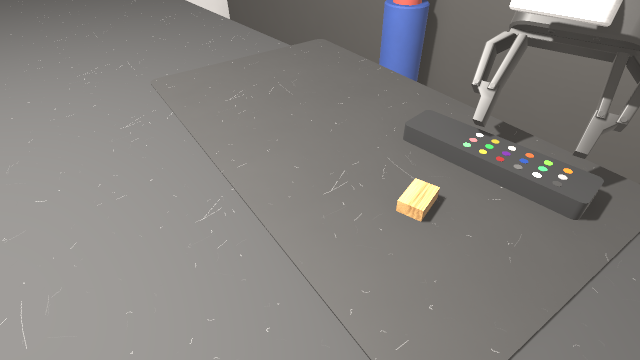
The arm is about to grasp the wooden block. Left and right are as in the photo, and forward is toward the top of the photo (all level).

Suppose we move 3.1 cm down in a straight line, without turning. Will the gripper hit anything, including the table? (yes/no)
yes
